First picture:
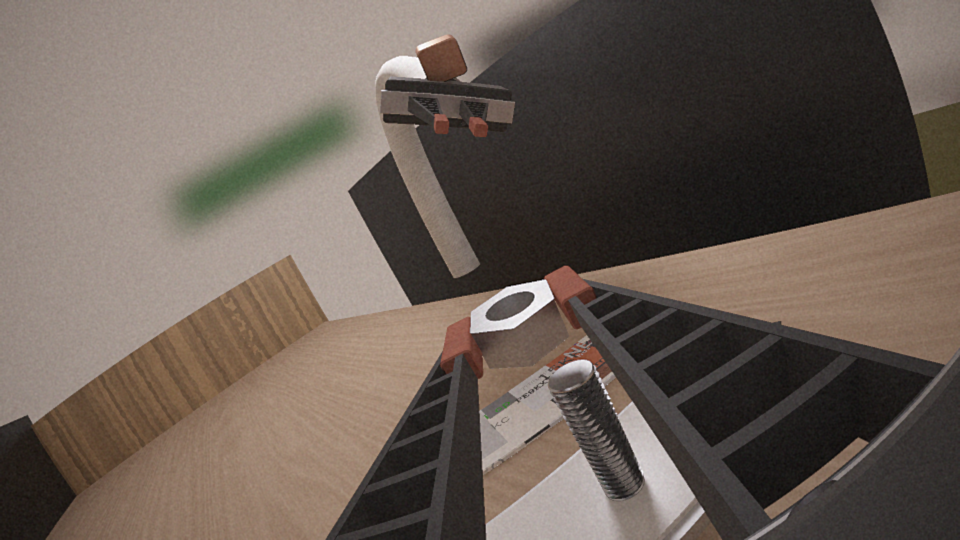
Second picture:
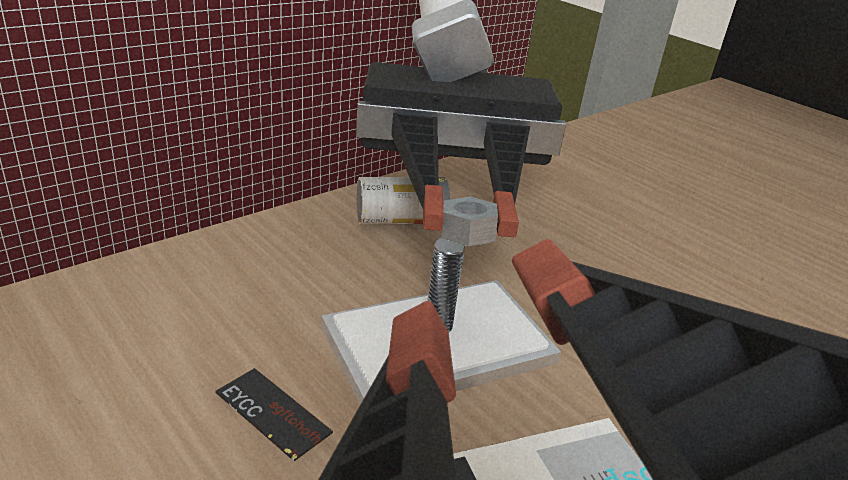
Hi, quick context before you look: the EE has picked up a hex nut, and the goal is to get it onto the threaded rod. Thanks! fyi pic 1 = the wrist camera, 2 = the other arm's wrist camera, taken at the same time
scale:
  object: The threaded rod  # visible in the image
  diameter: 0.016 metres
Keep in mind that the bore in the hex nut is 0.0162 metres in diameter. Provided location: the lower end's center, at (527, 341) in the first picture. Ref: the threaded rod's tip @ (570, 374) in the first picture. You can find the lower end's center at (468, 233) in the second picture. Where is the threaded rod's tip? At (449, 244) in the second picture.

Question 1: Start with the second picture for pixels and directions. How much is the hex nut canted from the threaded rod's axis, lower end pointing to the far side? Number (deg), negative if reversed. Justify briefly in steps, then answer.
Lower end at (468, 233)
10 mm back along its center line: (469, 214)
If it were straight, that would be at (471, 215)
The difference has a component of 1.1 px to the far side
At about 1.02 px/mm, that's 1.1 / 1.02 = 1.1 mm
Its back end leans asin(1.1 / 10) = 6° that way, so its lower end points to the near side
Answer: -6
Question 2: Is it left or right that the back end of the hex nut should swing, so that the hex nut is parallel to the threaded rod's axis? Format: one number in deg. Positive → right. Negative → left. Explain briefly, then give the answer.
Lower end at (468, 233)
10 mm back along its center line: (469, 214)
If it were straight, that would be at (471, 215)
The difference has a component of 1.4 px left
At about 2.09 px/mm, that's 1.4 / 2.09 = 0.7 mm
Its back end leans asin(0.7 / 10) = 4° that way, so its lower end points right
Answer: 4
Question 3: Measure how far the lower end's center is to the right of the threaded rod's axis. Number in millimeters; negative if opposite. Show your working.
Lower end at (468, 233), threaded rod at (449, 244)
Gap along the axis ≈ 12.7 mm
Pushed straight on, it lands at (464, 255)
Its miss has a component of 16.6 px right
Scale that way ≈ 2.0 px/mm
Offset = 16.6 / 2.0 = 8.3 mm
Answer: 8.3
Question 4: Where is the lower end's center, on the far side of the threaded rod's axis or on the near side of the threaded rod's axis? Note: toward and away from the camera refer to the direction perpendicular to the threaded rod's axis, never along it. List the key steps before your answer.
The second picture: lower end at (468, 233), threaded rod at (449, 244)
The first picture: lower end at (527, 341), threaded rod at (570, 374)
Let g be the gap along the axis, d the offset away from the second picture's camera, and s the offset to the right in the second picture
s ≈ 8.3 mm
In the second picture it looks 6.7 mm out along the axis: 0.85 g + 0.53 d - 0.01 s = 6.7
In the first picture it looks 15.2 mm out along the axis: 0.88 g - 0.47 d + 0.06 s = 15.2
Solving: g = 12.7 mm, d = -7.5 mm
Answer: Near side
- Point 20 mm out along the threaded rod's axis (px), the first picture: (542, 319)
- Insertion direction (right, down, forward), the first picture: [0.47, 0.86, 0.18]
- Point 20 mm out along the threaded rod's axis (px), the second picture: (454, 210)
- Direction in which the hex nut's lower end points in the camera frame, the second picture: [-0.05, 0.90, 0.42]
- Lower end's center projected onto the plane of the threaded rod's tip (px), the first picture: (544, 373)
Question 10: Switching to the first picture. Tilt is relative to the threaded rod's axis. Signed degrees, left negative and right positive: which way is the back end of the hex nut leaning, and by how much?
+3°
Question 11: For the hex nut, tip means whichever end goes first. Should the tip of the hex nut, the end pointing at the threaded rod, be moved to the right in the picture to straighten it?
Yes
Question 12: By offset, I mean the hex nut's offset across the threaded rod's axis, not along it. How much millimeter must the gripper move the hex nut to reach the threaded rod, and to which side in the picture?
7.0 mm to the right
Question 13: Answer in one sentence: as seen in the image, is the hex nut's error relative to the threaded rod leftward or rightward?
Its error is leftward.
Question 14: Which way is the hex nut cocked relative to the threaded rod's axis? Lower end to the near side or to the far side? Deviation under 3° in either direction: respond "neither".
Far side
